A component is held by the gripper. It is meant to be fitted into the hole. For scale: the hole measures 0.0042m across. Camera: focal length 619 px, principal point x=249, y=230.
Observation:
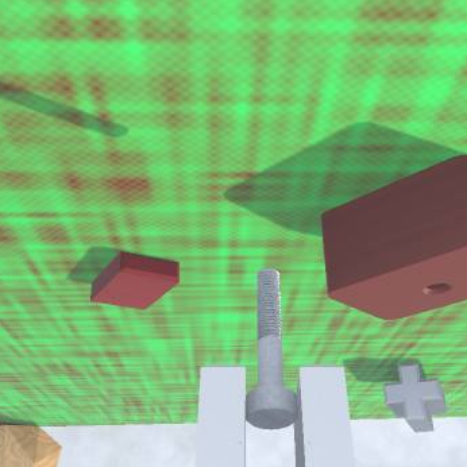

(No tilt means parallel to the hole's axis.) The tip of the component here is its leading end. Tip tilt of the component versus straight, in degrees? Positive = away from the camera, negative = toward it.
+15°
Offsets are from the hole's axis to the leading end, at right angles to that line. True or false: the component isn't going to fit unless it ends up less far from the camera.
False
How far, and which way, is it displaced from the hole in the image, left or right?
30.4 mm left
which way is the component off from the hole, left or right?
left
